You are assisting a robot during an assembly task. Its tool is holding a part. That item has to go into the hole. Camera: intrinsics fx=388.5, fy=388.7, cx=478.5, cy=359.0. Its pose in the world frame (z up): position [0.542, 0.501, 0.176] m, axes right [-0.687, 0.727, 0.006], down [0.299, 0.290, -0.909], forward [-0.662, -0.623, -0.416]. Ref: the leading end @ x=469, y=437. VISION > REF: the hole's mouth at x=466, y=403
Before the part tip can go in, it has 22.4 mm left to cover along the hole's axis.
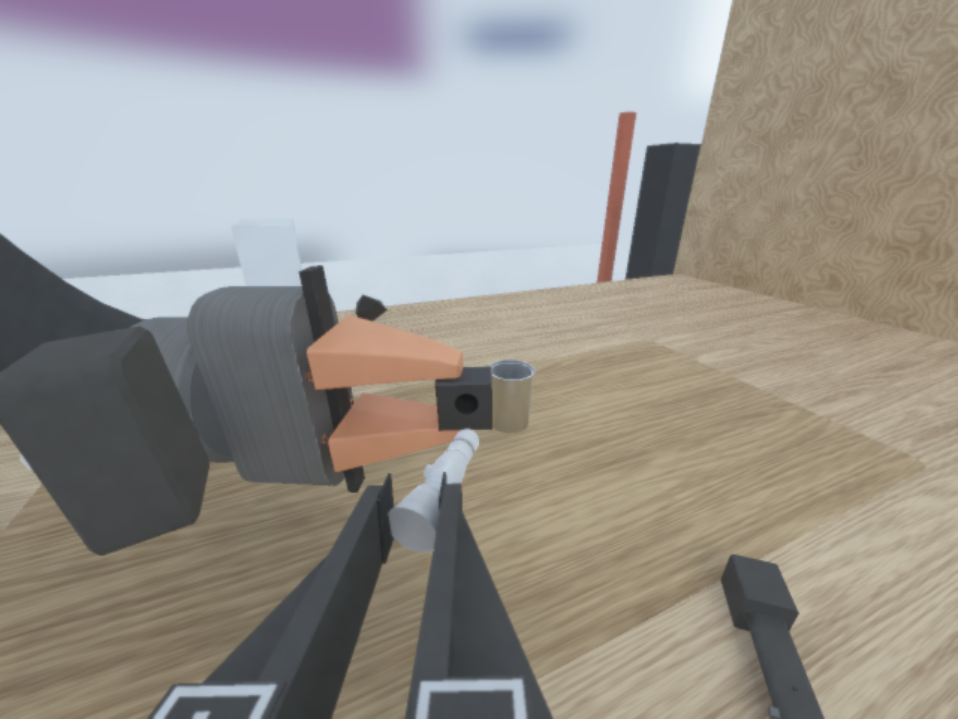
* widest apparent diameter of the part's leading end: 19 px
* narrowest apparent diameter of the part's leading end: 15 px
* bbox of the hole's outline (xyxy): [454, 393, 478, 414]
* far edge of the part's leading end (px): x=469, y=444
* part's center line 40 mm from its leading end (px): x=424, y=508
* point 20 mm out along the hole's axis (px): x=465, y=429
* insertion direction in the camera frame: [-0.01, -0.43, 0.90]
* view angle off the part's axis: 41°
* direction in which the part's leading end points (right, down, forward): [0.33, -0.40, 0.86]
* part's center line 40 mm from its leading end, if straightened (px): x=467, y=515
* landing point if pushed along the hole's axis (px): x=470, y=407
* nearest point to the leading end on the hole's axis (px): x=465, y=433

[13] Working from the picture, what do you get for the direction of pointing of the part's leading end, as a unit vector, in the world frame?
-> [-0.91, -0.41, 0.01]

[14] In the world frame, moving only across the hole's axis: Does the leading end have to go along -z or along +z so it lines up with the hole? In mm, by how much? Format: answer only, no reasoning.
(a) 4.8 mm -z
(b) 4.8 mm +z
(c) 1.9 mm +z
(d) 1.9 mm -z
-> c

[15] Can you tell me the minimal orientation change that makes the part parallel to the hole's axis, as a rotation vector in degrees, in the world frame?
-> [0, 0, 20]

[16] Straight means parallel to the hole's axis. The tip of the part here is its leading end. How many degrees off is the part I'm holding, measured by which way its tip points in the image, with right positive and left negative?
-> 20°

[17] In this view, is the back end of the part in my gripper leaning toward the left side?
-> Yes

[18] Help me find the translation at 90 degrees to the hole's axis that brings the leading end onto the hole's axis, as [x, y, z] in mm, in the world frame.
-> [1.2, -1.2, 1.9]

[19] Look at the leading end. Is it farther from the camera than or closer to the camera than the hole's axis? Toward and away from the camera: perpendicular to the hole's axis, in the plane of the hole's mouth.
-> farther

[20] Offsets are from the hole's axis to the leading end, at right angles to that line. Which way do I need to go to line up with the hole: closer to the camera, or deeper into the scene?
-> Closer to the camera.
